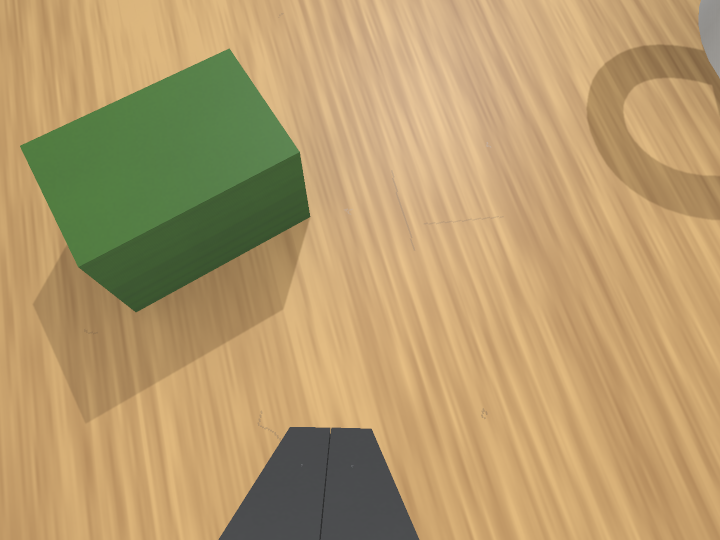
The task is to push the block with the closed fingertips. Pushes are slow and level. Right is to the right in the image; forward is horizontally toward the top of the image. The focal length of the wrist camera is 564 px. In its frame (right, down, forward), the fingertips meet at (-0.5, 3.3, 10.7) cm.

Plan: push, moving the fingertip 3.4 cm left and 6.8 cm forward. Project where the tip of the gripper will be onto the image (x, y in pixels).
(189, 138)

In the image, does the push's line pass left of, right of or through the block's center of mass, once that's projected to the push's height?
Right of it

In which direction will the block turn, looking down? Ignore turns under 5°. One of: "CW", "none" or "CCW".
CCW
